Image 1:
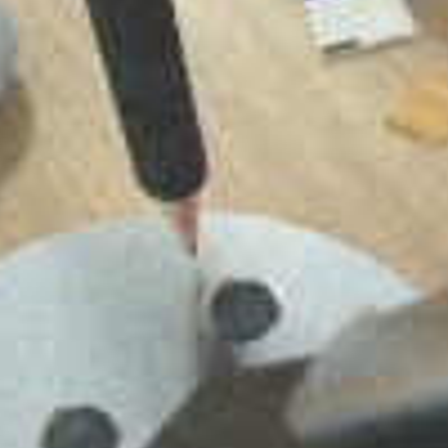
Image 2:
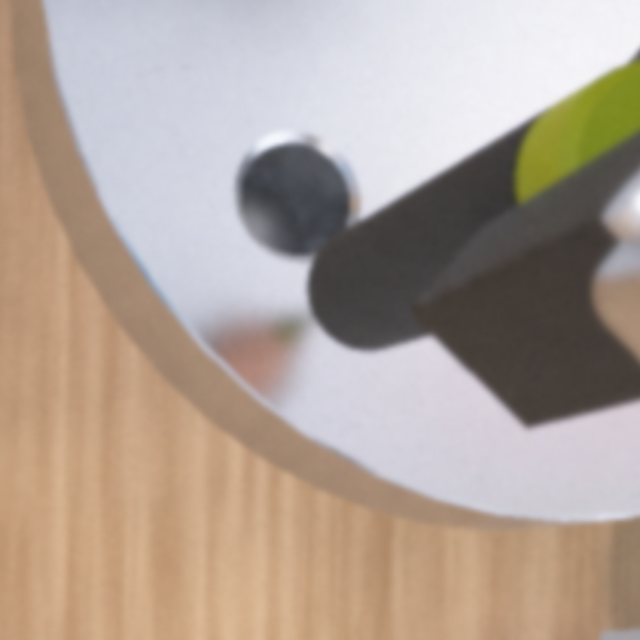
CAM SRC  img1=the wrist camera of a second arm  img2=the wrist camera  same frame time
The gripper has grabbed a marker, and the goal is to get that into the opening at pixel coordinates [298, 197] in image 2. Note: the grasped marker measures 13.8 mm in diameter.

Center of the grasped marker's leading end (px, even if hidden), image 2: (318, 311)
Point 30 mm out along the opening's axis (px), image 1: (220, 228)

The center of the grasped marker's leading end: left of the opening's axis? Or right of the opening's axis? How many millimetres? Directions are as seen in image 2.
Right, 1.8 mm

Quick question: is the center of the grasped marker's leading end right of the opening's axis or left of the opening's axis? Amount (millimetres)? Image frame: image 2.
Right, 1.8 mm
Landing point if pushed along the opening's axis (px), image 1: (195, 262)
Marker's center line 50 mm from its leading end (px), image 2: (426, 263)
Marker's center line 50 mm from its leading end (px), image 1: (149, 80)
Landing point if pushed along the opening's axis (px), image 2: (312, 314)
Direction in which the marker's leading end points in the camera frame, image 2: [-0.31, -0.08, 0.95]

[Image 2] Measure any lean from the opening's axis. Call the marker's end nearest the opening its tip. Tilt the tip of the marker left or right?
Left

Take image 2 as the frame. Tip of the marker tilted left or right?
Right

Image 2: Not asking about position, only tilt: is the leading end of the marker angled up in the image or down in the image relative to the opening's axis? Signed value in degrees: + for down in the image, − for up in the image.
-5

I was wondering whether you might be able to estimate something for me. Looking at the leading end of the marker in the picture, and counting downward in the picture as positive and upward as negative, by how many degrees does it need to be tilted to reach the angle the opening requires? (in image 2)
+5°
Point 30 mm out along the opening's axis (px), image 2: (370, 134)

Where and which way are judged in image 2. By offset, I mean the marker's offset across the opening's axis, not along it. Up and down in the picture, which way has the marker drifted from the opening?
Down
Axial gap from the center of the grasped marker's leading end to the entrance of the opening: 2.7 mm
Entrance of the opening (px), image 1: (242, 308)
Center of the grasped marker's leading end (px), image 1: (193, 255)
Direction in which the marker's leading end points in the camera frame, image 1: [-0.01, 0.51, 0.86]
